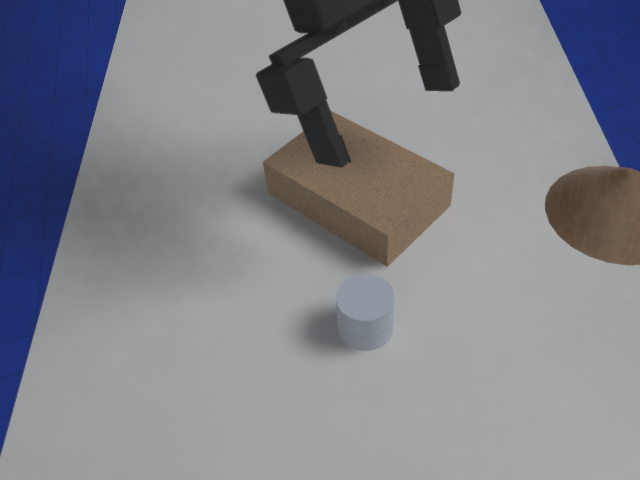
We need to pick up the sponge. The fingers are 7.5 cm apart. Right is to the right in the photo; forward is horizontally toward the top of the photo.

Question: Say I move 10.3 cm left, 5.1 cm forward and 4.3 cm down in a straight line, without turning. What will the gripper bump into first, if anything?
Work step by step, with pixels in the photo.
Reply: Path of the gripper's tip: (391, 124) to (216, 133)
Height above the table: 7.2 cm to 3.0 cm
Nothing is in the way.
Answer: Nothing
